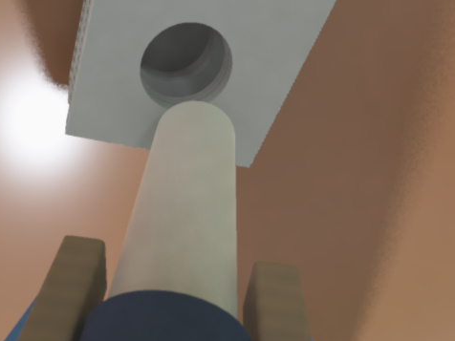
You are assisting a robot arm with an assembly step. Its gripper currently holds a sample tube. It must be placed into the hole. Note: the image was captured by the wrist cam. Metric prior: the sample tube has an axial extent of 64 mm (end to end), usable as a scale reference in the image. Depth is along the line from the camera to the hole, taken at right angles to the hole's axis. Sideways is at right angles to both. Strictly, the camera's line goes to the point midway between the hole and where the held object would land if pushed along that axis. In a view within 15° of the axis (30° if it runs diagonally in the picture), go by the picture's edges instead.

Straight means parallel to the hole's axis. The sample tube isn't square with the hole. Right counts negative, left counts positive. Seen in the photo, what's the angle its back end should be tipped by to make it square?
-13.7°
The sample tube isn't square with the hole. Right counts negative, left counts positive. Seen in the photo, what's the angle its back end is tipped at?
13.7°
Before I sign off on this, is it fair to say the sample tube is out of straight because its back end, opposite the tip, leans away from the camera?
No
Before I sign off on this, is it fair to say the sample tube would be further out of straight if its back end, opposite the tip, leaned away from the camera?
No
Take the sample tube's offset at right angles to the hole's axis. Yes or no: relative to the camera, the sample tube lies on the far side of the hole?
Yes
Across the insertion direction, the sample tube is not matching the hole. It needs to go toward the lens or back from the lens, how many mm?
Toward the lens, 12.2 mm.
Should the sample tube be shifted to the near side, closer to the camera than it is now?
Yes
